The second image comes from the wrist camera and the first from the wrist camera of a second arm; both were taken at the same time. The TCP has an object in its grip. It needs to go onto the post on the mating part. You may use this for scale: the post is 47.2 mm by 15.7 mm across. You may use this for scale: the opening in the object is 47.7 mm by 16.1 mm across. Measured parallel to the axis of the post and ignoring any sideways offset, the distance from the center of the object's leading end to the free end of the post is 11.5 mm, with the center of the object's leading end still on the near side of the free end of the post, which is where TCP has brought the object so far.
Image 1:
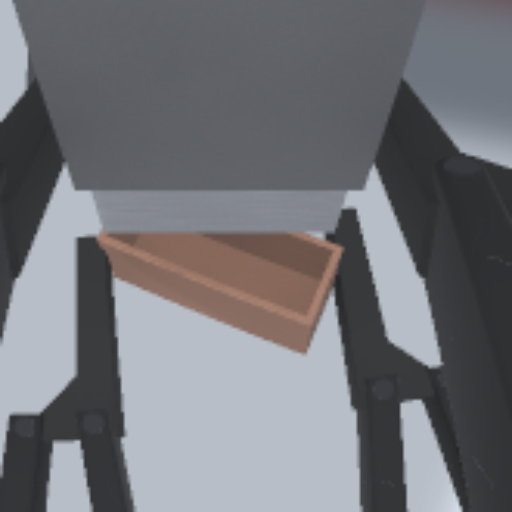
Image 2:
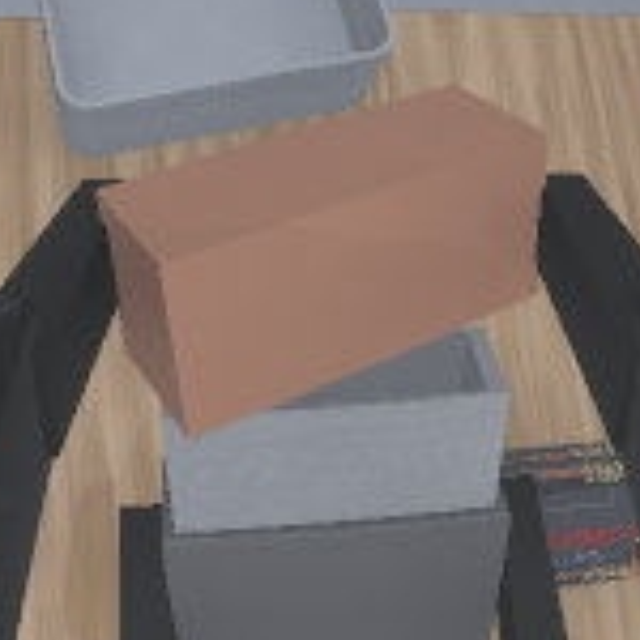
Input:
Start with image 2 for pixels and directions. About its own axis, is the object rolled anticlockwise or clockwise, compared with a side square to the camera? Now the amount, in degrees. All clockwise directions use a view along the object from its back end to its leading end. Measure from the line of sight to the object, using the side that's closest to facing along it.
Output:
29 degrees anticlockwise

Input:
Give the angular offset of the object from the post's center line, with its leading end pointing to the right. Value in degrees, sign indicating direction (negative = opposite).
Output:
3

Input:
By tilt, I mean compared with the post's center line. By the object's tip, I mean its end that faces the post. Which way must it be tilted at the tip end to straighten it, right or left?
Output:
left

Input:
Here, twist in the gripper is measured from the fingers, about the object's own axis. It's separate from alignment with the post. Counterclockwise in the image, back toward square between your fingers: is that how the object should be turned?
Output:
No

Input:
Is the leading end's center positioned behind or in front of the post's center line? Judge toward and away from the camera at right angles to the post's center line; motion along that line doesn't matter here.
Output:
In front

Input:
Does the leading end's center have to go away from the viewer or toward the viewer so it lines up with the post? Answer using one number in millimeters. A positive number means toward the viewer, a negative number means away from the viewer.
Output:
-5

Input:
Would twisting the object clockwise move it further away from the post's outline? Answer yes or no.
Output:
No
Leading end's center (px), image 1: (218, 243)
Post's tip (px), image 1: (219, 198)
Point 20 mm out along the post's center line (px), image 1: (219, 237)
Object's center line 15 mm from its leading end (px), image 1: (221, 268)
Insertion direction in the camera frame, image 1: [0.00, -0.57, -0.82]
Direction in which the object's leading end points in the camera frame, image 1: [-0.05, -0.57, -0.82]
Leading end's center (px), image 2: (337, 326)
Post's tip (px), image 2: (331, 371)
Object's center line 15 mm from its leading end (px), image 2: (332, 225)
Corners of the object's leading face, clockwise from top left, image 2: (126, 354), (452, 234), (539, 295), (189, 442)
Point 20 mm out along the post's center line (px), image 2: (331, 248)
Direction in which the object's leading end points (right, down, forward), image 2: [0.04, 0.87, 0.49]
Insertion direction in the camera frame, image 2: [-0.01, 0.87, 0.48]
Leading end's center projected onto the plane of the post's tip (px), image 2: (337, 395)
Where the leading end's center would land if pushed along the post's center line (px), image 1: (218, 221)

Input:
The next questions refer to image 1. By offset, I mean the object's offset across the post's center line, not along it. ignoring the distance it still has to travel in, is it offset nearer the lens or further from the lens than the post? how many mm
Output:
nearer the lens, 5 mm

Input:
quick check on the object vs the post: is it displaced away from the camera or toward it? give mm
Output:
toward the camera, 5 mm
